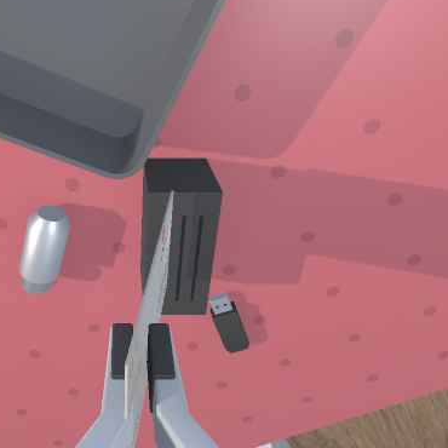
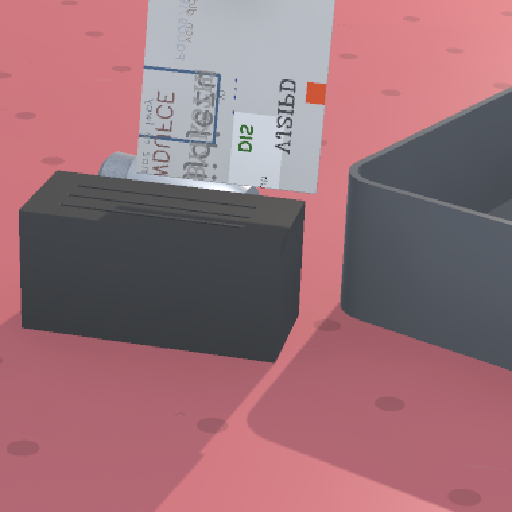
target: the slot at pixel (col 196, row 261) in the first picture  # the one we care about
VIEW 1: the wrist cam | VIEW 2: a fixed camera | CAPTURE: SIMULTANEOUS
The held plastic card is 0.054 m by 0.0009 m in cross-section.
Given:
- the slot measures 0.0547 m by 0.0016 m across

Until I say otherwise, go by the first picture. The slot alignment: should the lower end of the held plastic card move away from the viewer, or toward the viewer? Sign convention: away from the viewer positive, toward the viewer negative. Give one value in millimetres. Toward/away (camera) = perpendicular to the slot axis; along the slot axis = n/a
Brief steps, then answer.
The first picture: tip at (169, 240), slot at (196, 261)
The second picture: tip at (225, 183), slot at (150, 215)
Let g be the gap along the axis, d the offset away from the first picture's camera, and s the offset to the right in the first picture
s ≈ -10.4 mm
In the first picture it looks -12.1 mm out along the axis: 0.66 g + 0.75 d + 0.03 s = -12.1
In the second picture it looks 9.7 mm out along the axis: 0.93 g + 0.01 d - 0.38 s = 9.7
Solving: g = 6.4 mm, d = -21.4 mm
Final answer: 21.4
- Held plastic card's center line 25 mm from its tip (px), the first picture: (160, 277)
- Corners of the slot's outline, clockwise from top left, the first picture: (199, 217), (203, 217), (193, 300), (190, 300)
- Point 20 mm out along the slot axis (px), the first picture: (204, 291)
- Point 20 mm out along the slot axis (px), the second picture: (151, 149)
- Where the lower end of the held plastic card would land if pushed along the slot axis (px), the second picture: (224, 203)
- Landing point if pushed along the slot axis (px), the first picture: (167, 232)
